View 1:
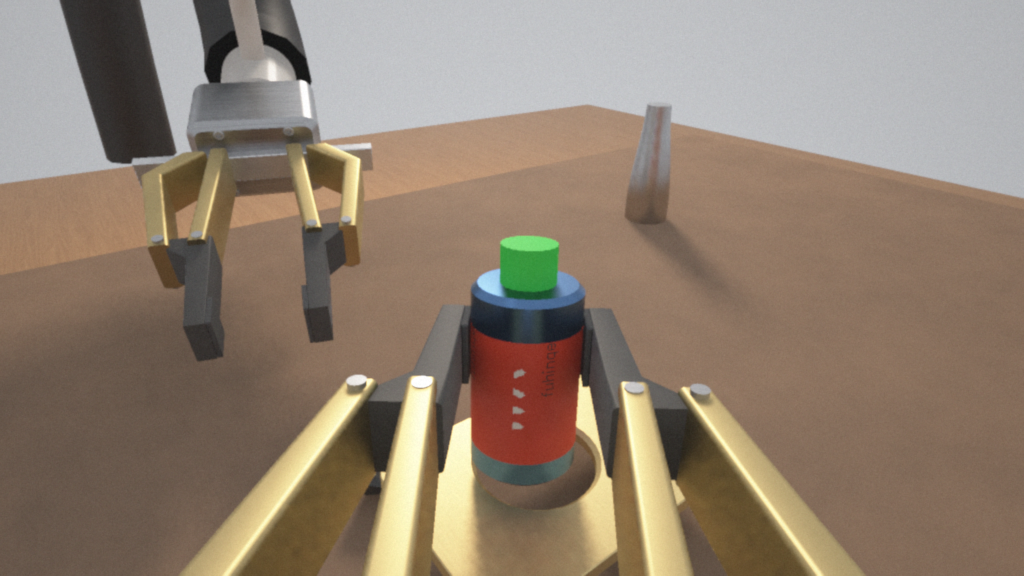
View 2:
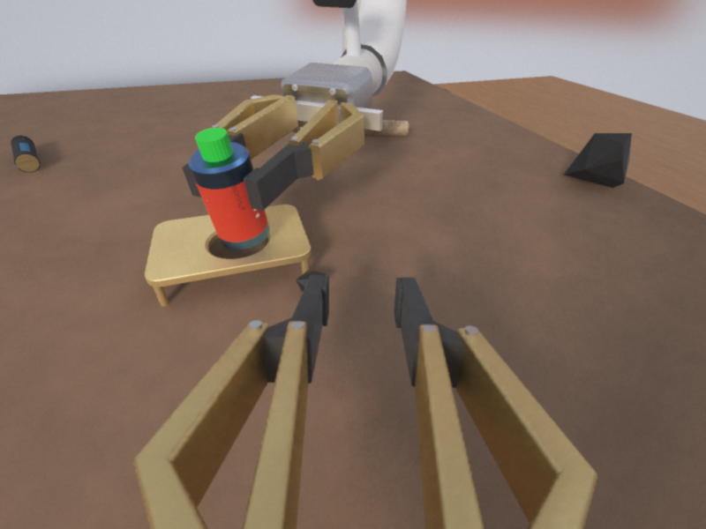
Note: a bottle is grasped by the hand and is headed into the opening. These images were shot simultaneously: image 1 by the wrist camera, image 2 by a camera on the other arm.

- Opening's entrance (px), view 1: (536, 457)
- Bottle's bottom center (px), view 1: (522, 456)
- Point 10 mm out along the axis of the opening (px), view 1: (537, 435)
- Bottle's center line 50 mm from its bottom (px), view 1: (527, 317)
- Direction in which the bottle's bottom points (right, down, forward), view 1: [-0.02, 0.94, 0.33]
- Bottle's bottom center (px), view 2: (245, 235)
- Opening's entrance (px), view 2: (238, 239)
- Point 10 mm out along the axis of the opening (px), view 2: (235, 227)
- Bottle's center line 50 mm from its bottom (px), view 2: (223, 172)
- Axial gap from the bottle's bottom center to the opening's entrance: 3.4 mm
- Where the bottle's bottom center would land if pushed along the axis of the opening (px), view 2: (246, 239)
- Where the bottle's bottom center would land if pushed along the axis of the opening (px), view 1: (522, 463)
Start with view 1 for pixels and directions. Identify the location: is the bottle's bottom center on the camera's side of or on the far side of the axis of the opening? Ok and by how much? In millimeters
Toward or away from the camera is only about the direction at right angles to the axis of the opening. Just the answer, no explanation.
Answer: Camera's side, 2.9 mm
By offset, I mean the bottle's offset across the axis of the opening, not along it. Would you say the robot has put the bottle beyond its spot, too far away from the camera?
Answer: No
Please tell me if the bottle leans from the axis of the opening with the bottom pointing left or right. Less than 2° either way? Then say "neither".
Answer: neither
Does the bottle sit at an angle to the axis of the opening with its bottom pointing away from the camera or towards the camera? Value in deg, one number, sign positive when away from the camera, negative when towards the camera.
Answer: -8
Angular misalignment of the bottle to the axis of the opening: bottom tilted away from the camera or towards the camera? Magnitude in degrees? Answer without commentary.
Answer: Towards, 8°
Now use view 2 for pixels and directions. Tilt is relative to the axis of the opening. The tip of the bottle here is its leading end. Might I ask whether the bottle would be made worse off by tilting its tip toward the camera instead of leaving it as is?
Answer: No
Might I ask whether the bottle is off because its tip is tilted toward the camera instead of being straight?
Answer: No
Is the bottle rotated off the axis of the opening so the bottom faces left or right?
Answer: Right
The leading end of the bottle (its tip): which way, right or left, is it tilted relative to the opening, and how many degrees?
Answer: Right, 6°
